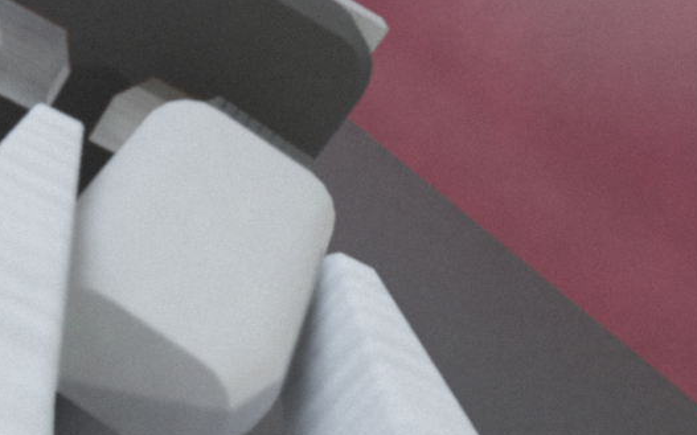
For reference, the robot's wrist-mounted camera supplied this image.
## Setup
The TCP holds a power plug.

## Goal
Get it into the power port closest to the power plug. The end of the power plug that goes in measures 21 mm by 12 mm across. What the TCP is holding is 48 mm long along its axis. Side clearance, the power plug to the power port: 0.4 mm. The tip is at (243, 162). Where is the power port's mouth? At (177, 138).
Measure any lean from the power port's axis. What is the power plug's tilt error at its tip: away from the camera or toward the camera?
The tip is off by 6° away from the camera.

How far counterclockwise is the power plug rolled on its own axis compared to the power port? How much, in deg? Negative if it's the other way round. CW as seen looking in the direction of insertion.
1

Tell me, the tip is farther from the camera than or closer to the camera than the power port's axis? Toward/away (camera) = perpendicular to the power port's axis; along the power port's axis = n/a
Closer

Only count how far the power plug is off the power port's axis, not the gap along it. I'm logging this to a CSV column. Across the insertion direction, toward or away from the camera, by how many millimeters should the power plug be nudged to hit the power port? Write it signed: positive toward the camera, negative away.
-2

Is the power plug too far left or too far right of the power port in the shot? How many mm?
Right, 9 mm

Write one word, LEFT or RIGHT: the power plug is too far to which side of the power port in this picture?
RIGHT

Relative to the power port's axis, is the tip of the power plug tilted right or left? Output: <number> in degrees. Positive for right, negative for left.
17

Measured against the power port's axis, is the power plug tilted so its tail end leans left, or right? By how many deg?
Left, 17°
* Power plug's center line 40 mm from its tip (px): (152, 324)
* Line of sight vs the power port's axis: 26°
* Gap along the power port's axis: 13 mm
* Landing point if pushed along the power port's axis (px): (235, 119)
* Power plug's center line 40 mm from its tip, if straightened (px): (279, 355)
